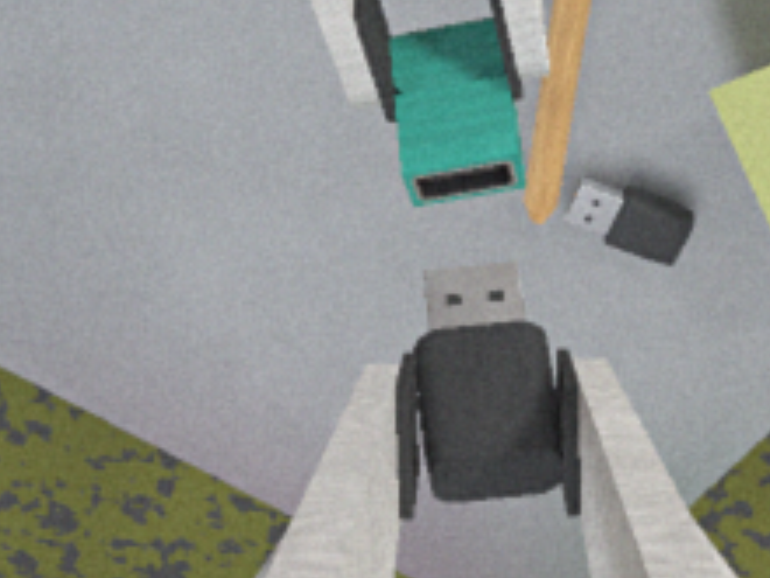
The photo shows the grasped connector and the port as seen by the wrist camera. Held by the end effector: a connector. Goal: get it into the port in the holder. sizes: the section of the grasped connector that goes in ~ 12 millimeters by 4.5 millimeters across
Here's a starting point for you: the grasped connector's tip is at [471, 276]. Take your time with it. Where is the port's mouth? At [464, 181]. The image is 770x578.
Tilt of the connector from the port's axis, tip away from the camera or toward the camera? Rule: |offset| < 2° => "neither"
away
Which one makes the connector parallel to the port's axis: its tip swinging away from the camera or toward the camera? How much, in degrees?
12° toward
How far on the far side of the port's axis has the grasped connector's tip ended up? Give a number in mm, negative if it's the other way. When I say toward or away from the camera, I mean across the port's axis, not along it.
-4.1
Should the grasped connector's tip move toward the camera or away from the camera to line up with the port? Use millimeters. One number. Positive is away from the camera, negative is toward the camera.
4.1
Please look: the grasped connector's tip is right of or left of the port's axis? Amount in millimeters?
0.5 mm left
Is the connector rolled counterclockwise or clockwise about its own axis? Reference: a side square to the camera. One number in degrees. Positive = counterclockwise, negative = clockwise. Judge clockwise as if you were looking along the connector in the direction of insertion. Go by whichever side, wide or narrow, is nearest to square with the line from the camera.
-3
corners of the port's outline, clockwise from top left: [414, 178], [508, 162], [514, 183], [422, 199]
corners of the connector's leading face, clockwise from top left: [423, 268], [517, 259], [518, 283], [425, 292]
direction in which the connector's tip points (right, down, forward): [-0.10, -0.76, 0.64]
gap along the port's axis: 17.2 mm
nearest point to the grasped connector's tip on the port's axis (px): [476, 291]
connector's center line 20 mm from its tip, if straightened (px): [485, 418]
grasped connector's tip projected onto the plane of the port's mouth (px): [459, 164]
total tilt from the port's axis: 12°
